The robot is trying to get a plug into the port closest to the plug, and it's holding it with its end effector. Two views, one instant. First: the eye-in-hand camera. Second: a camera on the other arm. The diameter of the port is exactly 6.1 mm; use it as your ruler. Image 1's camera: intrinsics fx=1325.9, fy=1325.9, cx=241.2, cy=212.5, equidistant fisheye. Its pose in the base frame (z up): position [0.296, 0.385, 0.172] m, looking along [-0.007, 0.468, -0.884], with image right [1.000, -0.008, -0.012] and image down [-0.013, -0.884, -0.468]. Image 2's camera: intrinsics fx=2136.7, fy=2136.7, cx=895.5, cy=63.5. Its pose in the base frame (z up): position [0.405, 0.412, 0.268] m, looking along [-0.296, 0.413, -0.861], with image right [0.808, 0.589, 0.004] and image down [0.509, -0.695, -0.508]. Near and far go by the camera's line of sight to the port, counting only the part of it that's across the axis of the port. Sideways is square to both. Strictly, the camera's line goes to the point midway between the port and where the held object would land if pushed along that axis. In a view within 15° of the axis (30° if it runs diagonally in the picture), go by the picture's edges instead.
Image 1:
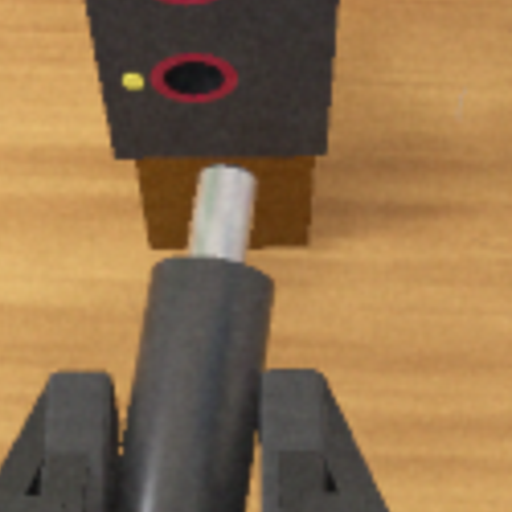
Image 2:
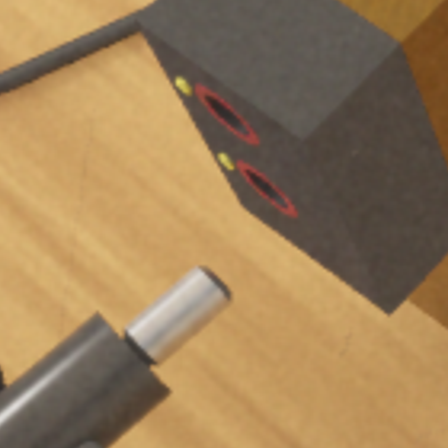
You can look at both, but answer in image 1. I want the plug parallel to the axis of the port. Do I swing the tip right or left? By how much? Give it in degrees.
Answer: left, 7.8 deg

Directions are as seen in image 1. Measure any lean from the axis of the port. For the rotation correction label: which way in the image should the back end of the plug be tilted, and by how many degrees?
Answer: Right, 7.8°
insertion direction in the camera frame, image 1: [-0.01, -0.88, 0.47]
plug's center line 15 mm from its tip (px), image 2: (103, 379)
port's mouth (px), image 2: (267, 189)
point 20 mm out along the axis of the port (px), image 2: (129, 328)
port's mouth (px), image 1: (193, 78)
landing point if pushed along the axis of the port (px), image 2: (291, 207)

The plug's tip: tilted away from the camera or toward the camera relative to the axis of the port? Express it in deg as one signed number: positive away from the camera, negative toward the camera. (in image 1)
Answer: -3.5

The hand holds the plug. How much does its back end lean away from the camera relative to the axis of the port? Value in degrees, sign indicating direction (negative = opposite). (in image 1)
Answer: 3.5
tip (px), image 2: (220, 279)
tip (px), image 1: (229, 172)
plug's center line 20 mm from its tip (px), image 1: (198, 375)
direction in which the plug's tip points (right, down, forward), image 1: [0.13, -0.90, 0.41]
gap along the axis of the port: 10 mm
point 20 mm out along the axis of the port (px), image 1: (191, 263)
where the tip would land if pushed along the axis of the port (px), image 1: (228, 79)
